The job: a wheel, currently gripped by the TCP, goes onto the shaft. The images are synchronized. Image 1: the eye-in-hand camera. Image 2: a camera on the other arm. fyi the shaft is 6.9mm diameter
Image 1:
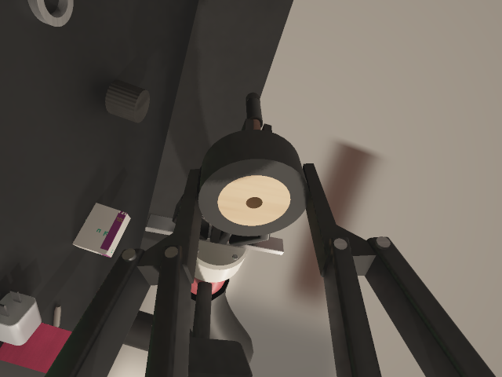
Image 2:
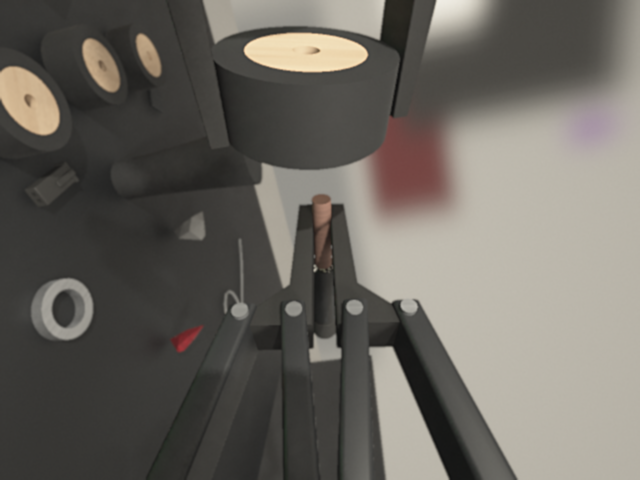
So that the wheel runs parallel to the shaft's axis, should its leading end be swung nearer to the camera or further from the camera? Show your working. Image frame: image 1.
If it were straight, the wheel would be seen about 35° from end-on
It's seen about 40° from end-on
Its rear end leans 40 - 35 = 5° further from the camera, so its leading end points nearer to the camera
Final answer: Further

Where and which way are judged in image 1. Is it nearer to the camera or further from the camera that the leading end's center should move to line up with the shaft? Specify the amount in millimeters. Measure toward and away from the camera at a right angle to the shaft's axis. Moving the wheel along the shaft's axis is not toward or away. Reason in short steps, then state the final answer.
Image 1: leading end at (251, 171), shaft at (256, 147)
Image 2: leading end at (305, 127), shaft at (321, 199)
Let g be the gap along the axis, d the offset away from image 1's camera, and s the offset to the right in image 1
s ≈ -3.9 mm
In image 1 it looks 11.4 mm out along the axis: 0.5 g + 0.86 d + 0.02 s = 11.4
In image 2 it looks 22.1 mm out along the axis: 0.84 g - 0.51 d + 0.19 s = 22.1
Solving: g = 26.1 mm, d = -1.8 mm
Final answer: Further, 1.8 mm

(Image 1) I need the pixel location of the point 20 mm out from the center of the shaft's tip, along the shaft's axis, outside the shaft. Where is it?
(258, 166)

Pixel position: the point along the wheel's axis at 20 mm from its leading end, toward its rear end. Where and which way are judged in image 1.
(253, 199)

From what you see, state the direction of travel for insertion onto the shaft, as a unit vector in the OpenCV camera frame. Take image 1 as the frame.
[-0.03, -0.62, 0.78]

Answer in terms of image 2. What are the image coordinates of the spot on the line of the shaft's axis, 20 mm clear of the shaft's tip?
(319, 146)

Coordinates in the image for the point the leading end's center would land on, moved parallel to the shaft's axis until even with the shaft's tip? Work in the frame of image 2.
(309, 198)

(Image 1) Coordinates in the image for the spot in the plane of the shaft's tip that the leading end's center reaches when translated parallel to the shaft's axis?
(250, 145)

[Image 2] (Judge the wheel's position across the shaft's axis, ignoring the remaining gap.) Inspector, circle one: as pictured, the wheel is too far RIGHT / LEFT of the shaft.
Left
